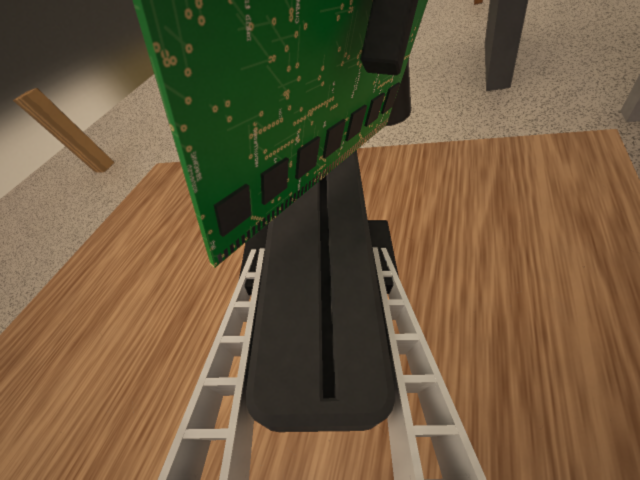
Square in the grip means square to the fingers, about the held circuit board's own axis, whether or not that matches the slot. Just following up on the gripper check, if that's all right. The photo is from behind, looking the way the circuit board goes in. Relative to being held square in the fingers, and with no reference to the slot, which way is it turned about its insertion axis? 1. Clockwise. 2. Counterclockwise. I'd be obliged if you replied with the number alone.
1
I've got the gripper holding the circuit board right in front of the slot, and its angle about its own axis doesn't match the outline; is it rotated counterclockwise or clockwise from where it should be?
It's rotated 35° clockwise from where it should be.
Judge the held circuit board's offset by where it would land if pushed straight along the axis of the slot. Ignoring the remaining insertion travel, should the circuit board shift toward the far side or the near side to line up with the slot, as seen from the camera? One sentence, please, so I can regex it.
It should shift toward the near side.
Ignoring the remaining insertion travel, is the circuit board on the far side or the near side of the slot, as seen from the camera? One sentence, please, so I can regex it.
It is on the far side.
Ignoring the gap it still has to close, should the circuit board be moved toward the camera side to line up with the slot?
Yes
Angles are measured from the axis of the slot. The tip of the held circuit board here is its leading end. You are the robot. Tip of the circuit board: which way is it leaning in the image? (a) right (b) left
b
